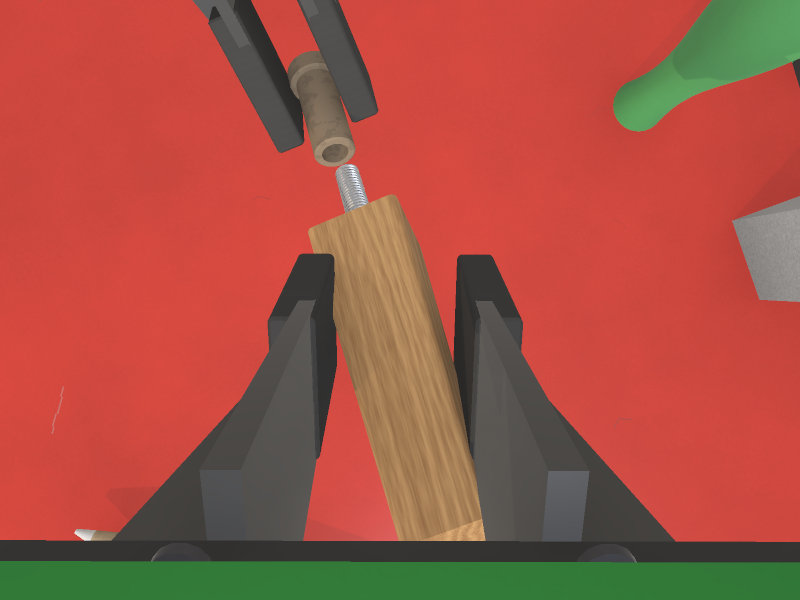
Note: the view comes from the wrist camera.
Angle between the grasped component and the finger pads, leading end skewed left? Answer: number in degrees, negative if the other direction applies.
13
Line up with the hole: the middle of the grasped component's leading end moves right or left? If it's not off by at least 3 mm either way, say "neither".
neither
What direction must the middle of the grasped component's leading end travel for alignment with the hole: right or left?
left
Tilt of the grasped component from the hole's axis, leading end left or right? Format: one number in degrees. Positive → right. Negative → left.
0
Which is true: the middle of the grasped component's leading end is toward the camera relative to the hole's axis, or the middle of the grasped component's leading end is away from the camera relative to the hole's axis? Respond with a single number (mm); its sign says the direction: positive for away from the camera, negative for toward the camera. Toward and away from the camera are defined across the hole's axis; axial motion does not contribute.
0.2
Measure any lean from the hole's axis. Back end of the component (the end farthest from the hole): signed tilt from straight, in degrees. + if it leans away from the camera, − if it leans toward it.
-9°
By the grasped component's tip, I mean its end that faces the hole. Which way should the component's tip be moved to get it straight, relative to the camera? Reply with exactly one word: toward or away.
toward
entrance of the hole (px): (335, 153)
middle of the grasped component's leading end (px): (346, 172)
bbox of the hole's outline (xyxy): [322, 143, 348, 162]
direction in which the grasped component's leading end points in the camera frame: [-0.23, -0.75, 0.61]
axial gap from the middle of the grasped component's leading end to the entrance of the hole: 6.8 mm
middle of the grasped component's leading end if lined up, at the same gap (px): (341, 173)
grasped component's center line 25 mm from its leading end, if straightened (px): (370, 255)
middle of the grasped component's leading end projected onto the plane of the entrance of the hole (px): (341, 152)
